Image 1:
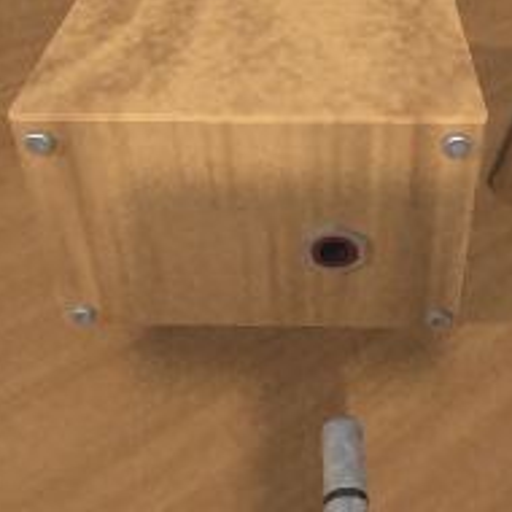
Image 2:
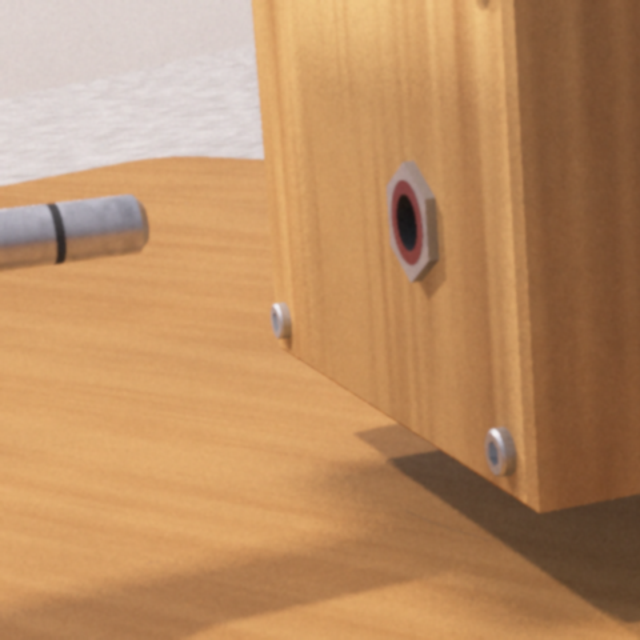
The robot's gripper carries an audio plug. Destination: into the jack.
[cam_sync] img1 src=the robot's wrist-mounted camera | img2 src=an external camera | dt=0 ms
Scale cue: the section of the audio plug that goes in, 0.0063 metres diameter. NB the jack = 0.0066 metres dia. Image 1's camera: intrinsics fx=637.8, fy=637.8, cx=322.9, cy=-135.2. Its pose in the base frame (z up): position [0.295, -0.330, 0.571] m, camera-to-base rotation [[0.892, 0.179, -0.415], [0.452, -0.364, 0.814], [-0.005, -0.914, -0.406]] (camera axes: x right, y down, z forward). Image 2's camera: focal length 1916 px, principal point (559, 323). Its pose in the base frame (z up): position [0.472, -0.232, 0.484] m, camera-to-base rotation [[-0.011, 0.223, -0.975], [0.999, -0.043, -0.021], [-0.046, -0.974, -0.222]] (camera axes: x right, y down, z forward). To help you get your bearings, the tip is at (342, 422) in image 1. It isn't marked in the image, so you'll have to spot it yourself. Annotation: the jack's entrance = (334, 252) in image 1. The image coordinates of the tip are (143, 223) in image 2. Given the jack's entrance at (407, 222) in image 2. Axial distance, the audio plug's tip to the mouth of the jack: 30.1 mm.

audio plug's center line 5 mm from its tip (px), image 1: (344, 463)
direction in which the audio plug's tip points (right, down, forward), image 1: [-0.03, -0.41, 0.91]
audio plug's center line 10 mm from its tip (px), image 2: (48, 234)
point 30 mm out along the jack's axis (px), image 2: (144, 255)
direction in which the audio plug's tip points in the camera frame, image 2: [0.88, -0.14, 0.45]
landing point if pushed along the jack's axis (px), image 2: (408, 192)
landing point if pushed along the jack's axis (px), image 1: (340, 240)
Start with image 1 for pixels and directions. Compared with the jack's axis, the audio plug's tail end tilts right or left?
right
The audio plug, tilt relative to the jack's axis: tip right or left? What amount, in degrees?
left, 2.6°
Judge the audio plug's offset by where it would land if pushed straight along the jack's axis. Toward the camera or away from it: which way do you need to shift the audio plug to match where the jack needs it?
Away
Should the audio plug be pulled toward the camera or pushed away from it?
pushed
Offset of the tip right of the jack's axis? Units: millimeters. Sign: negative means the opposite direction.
1.1
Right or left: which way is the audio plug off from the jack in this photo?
It's off to the right.
